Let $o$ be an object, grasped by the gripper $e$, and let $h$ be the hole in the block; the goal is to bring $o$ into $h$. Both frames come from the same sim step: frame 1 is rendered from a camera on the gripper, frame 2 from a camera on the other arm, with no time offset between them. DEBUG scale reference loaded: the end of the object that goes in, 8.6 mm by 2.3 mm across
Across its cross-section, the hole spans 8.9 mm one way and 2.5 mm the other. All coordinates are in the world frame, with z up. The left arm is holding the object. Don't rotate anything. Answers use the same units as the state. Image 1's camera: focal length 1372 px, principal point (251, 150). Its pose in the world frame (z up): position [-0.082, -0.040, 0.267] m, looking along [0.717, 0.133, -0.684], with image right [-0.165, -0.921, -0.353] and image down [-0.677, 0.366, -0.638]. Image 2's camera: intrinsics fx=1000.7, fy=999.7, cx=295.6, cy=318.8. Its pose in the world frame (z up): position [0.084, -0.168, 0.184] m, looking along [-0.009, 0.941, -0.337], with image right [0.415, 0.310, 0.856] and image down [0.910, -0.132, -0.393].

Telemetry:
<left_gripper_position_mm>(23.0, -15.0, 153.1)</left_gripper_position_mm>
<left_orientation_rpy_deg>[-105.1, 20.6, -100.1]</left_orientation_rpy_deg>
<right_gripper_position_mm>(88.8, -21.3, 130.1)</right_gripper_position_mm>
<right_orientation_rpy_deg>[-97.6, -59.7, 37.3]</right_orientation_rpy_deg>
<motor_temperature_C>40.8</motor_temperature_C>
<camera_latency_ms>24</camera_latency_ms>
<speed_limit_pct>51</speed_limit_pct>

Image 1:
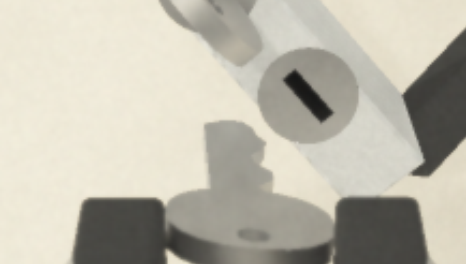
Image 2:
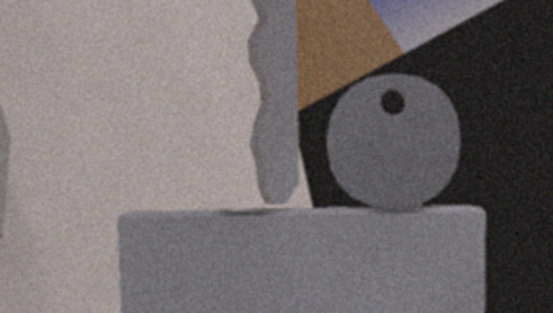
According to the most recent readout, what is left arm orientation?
[-105.1, 20.6, -100.1]
